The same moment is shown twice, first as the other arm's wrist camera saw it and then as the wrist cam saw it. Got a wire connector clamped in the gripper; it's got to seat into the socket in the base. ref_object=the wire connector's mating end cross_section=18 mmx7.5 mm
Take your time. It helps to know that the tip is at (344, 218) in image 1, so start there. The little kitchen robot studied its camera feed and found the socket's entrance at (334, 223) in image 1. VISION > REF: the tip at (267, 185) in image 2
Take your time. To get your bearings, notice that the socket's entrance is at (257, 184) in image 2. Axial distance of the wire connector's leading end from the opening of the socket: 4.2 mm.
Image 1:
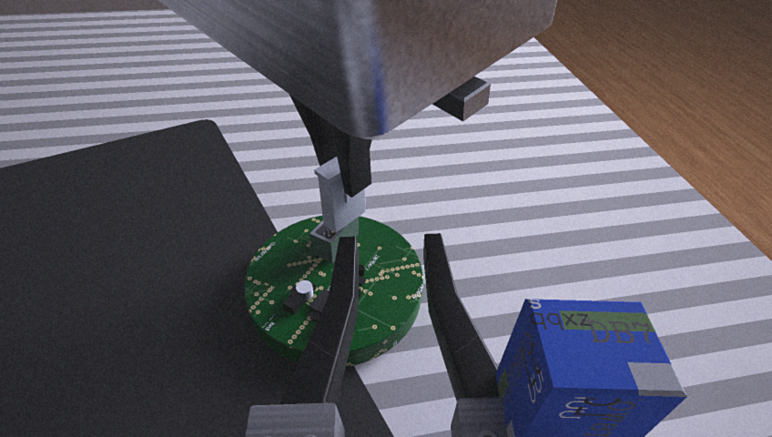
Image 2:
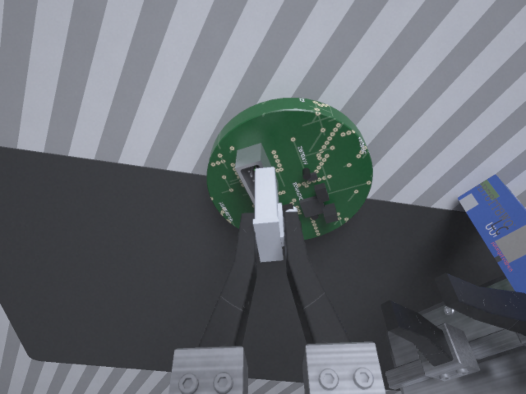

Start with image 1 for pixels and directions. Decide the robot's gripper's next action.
Tilt the wire connector's back end 2° away from the camera, pivoting on its tip. Roll it 14° counterclockwise, as seen from its back end. Shift the wire connector 4.5 mm left and 1.7 mm away from the camera. Then slide it straight in.
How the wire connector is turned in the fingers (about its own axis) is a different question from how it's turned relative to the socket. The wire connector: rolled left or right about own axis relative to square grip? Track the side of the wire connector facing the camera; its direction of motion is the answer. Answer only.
right
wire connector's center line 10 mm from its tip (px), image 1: (343, 200)
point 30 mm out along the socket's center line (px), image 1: (330, 167)
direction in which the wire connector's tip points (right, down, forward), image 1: [-0.02, 0.70, 0.72]
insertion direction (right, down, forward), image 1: [-0.03, 0.73, 0.69]
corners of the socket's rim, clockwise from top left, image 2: (239, 169), (258, 164), (274, 198), (256, 203)
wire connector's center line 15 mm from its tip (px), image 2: (268, 212)
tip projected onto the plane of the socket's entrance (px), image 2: (267, 179)
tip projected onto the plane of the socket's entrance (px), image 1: (345, 225)
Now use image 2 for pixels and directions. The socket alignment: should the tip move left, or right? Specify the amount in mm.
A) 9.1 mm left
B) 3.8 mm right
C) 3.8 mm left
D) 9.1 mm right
C
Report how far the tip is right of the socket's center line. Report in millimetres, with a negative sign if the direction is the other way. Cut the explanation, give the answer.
3.8
